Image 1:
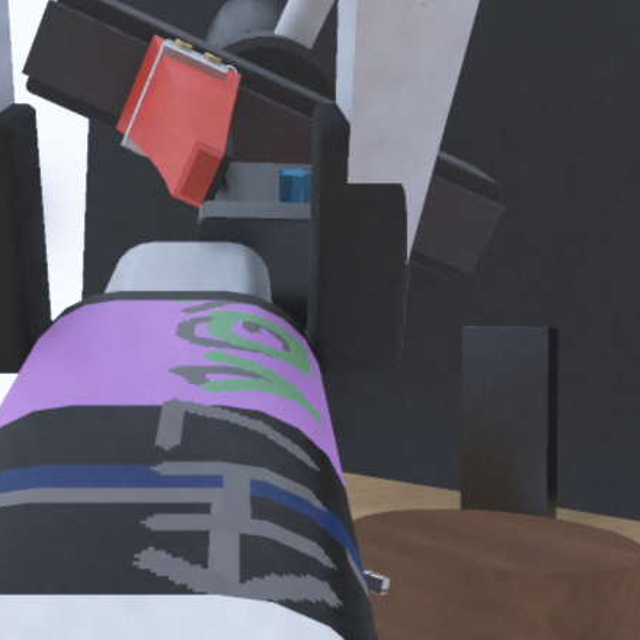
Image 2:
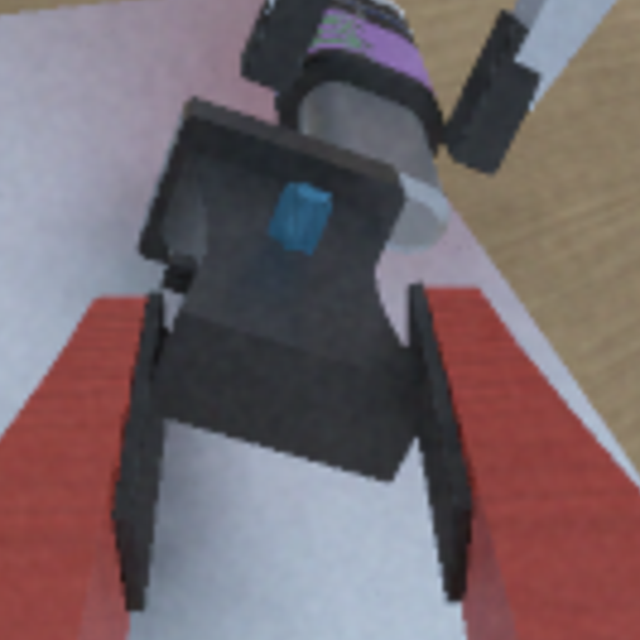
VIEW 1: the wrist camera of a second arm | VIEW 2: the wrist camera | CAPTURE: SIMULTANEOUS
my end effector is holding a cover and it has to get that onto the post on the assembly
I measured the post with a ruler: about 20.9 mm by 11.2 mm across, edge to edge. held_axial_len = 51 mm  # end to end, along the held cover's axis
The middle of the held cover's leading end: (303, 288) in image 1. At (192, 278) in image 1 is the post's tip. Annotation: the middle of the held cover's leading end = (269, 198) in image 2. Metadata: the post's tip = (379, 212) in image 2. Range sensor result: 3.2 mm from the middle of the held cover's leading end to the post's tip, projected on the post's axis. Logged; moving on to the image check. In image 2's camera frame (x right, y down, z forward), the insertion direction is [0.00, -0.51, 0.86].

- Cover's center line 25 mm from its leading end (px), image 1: (291, 233)
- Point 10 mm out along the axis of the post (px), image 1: (195, 258)
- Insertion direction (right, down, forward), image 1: [0.00, 0.30, -0.95]
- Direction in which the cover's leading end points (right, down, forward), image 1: [0.01, 0.36, -0.93]
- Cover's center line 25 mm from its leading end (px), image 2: (277, 279)
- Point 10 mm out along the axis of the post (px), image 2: (386, 245)
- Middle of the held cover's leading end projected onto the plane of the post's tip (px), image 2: (269, 188)
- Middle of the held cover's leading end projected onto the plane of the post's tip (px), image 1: (304, 295)
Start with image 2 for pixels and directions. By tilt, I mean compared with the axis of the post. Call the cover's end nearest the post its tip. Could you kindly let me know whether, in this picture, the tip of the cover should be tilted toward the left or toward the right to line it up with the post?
The tip should be tilted toward the right.
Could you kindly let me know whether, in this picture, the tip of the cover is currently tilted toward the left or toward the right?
The tip is tilted toward the left.
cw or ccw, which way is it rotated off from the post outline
ccw
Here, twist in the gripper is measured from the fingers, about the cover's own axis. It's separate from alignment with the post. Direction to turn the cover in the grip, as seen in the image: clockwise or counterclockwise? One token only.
counterclockwise
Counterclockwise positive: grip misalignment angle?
-23°
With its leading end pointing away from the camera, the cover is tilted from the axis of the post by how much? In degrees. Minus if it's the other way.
+3
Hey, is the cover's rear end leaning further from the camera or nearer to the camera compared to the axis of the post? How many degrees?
3° nearer
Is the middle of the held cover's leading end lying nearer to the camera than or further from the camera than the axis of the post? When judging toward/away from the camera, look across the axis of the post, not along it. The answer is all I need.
Nearer
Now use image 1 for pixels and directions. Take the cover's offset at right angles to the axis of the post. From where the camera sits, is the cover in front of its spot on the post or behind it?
behind
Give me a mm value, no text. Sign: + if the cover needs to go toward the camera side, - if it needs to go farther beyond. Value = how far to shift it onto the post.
3
